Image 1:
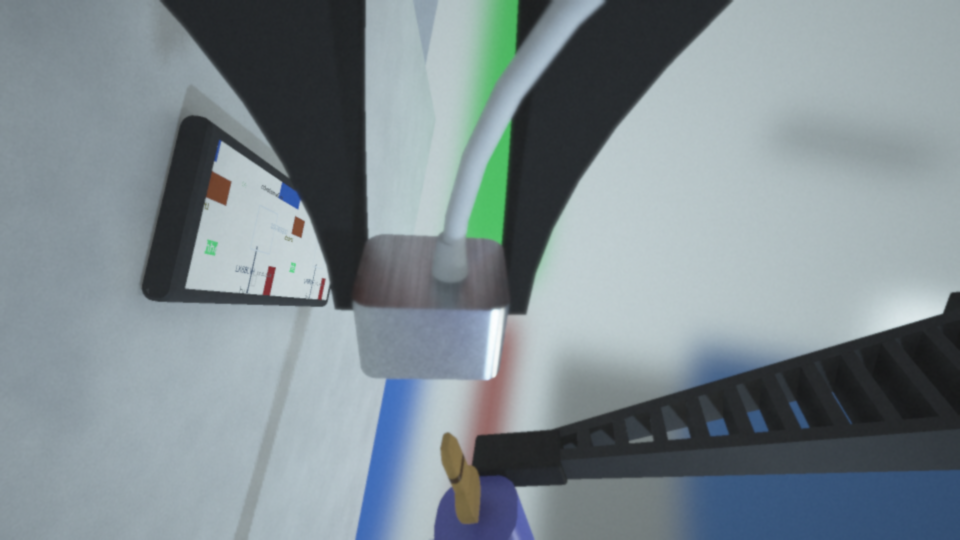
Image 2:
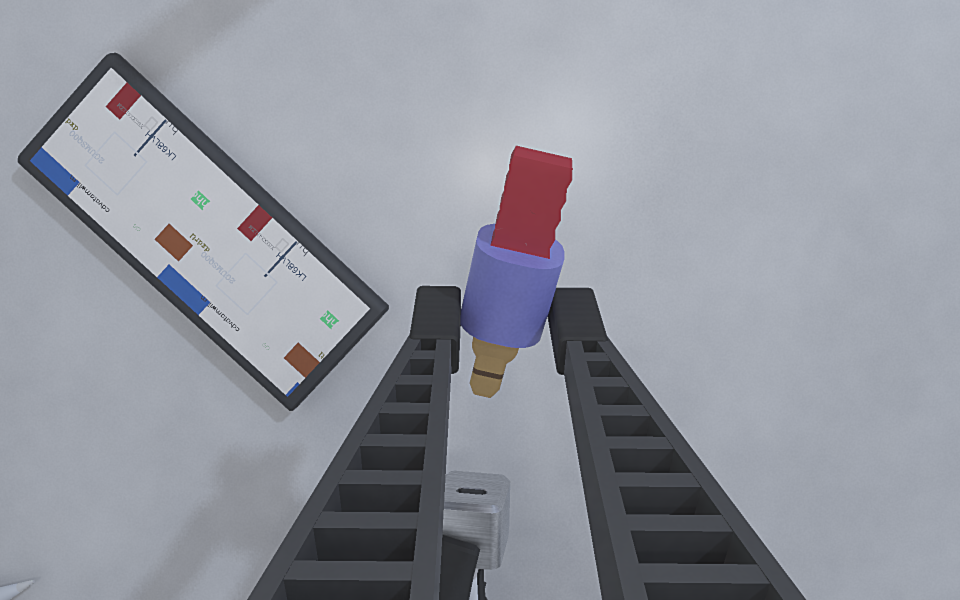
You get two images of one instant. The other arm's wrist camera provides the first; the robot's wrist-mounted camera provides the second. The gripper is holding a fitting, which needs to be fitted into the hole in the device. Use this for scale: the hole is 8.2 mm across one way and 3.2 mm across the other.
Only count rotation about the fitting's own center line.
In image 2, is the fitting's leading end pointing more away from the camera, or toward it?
away
